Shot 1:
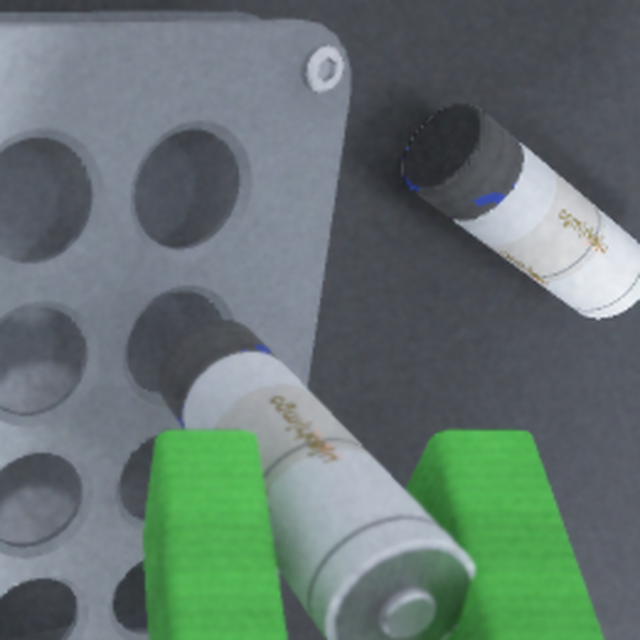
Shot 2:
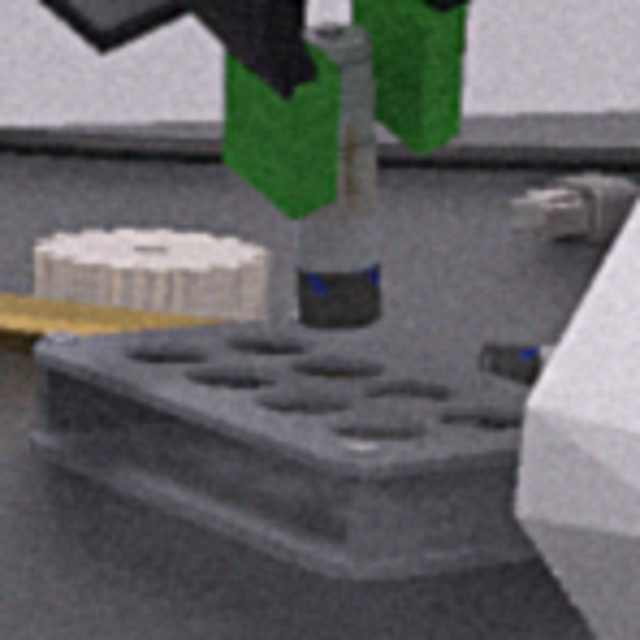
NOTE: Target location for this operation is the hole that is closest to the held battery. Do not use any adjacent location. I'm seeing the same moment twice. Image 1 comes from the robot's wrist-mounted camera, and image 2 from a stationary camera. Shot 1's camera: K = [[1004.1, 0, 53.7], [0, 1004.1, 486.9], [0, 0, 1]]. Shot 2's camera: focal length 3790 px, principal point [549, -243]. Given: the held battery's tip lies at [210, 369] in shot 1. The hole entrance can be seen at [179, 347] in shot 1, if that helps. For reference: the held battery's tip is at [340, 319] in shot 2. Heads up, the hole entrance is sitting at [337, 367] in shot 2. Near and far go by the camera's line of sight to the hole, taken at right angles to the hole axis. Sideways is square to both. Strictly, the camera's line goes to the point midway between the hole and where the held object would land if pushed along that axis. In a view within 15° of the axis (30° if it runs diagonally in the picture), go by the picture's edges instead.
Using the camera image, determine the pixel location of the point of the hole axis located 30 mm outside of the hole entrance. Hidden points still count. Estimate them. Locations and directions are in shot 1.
[304, 438]
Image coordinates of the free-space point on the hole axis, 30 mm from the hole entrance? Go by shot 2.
[346, 191]
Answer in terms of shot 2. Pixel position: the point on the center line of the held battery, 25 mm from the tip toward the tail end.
[334, 177]
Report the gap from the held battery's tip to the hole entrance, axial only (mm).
8 mm
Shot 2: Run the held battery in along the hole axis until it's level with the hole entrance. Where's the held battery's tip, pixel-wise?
[337, 367]
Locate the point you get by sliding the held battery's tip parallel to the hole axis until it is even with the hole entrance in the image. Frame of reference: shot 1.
[180, 348]
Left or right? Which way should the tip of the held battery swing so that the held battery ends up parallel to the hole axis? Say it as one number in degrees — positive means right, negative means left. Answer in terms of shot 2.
-5
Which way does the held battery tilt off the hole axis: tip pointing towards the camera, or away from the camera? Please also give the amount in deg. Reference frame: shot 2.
away, 8°
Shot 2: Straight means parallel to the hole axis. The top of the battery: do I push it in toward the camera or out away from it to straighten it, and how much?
Out away from the camera, 8 degrees
